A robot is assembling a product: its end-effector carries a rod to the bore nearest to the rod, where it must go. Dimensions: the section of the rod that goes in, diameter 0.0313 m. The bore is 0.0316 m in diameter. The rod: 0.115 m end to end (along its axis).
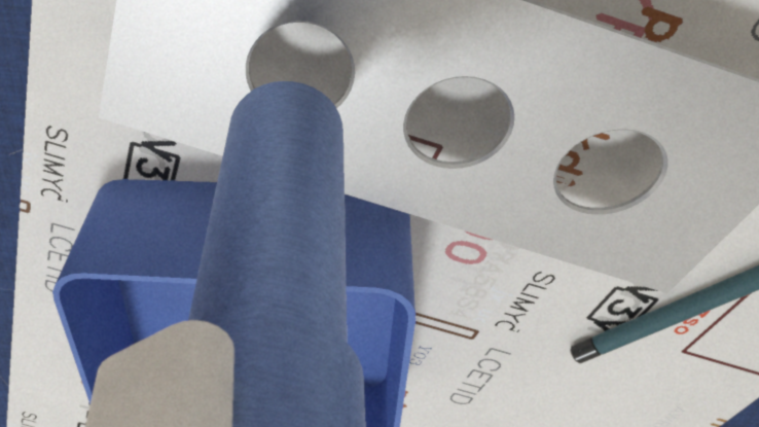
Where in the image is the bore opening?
[299, 73]
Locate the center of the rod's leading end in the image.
[285, 133]
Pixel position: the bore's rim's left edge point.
[248, 65]
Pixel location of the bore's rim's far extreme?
[292, 117]
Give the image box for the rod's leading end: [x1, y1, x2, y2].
[229, 81, 343, 179]
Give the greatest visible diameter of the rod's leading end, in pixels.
114
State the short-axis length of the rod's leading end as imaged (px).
98
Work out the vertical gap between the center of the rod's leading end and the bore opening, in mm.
32
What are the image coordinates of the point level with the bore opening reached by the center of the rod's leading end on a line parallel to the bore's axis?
[295, 75]
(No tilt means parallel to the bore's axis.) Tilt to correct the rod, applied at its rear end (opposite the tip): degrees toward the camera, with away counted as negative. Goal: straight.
-2°
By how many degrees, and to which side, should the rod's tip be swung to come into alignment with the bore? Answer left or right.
2 degrees, right
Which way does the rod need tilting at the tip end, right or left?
Right
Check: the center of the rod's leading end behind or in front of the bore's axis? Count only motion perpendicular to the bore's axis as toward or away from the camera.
behind
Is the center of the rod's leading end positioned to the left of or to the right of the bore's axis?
left
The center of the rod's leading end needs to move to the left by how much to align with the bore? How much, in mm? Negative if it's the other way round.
-1
